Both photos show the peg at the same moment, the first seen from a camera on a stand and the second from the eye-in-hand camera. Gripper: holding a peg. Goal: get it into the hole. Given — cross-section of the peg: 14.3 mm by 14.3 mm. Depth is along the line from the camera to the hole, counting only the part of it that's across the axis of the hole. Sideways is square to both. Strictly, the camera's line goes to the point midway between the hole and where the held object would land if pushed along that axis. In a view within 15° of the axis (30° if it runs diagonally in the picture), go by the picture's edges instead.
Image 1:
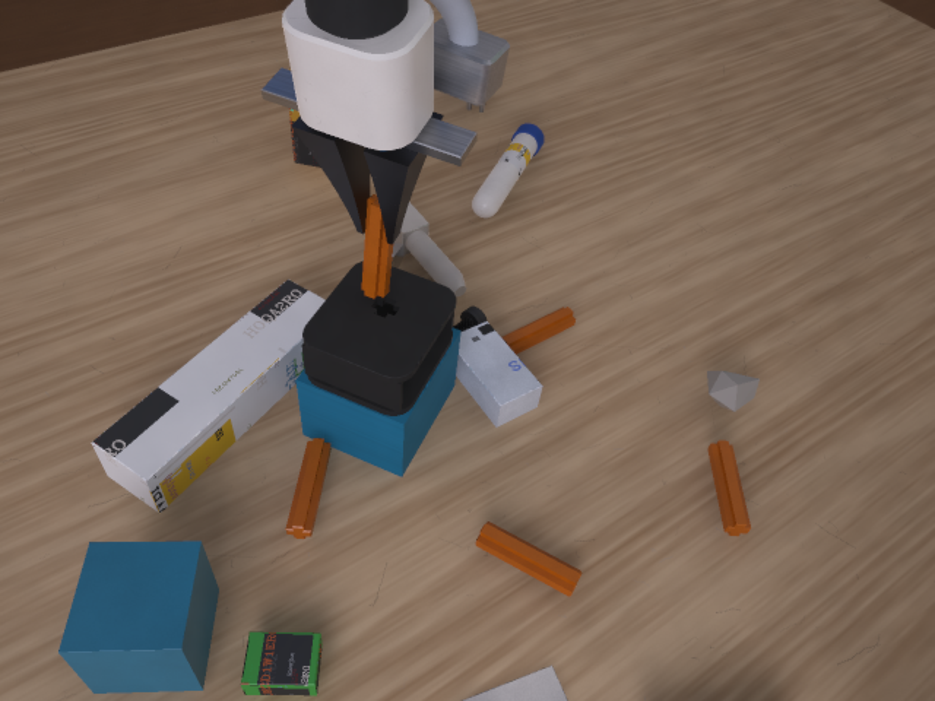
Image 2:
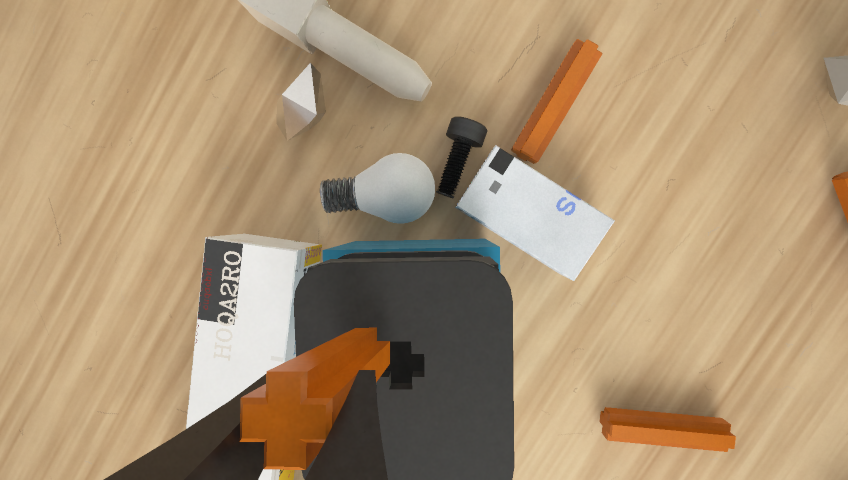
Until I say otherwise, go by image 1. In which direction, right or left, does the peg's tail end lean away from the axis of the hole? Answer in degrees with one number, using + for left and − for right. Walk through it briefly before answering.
Tip at (375, 291)
50 mm back along its center line: (381, 216)
If it were straight, that would be at (374, 224)
The difference has a component of 6.5 px right
At about 1.9 px/mm, that's 6.5 / 1.9 = 3.4 mm
Its tail end leans asin(3.4 / 50) = 4° that way, so its tip points left
So: -4
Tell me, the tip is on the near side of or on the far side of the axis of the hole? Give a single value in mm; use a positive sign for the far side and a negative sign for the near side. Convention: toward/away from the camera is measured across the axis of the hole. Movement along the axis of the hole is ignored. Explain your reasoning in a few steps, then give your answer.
Image 1: tip at (375, 291), hole at (385, 307)
Image 2: tip at (366, 351), hole at (400, 365)
Let g be the gap along the axis, d the offset away from image 1's camera, and s the offset to the right in image 1
s ≈ -5.9 mm
In image 1 it looks 8.8 mm out along the axis: 0.69 g + 0.73 d + 0.01 s = 8.8
In image 2 it looks -1.0 mm out along the axis: 0.37 g - 0.65 d - 0.66 s = -1.0
Solving: g = 3.0 mm, d = 9.3 mm
So: 9.3
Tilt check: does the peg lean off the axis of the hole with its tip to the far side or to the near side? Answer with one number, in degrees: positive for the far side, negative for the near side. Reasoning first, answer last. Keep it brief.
If it were straight, the peg would be seen about 45° from end-on
It's seen about 53° from end-on
Its tail end leans 53 - 45 = 8° to the far side, so its tip points to the near side
So: -8
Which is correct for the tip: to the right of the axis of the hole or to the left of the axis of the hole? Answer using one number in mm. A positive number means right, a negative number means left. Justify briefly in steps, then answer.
Tip at (375, 291), hole at (385, 307)
Gap along the axis ≈ 3.1 mm
Pushed straight in, it lands at (375, 295)
Its miss has a component of 10.3 px left
Scale that way ≈ 1.76 px/mm
Offset = 10.3 / 1.76 = 5.9 mm
So: -5.9
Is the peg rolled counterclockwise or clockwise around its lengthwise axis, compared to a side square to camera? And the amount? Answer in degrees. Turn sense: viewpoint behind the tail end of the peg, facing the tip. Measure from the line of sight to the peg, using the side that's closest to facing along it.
25 degrees clockwise
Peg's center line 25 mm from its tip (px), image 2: (345, 369)
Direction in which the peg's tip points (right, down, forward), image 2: [0.06, 0.11, 0.99]
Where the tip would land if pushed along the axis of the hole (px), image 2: (368, 348)
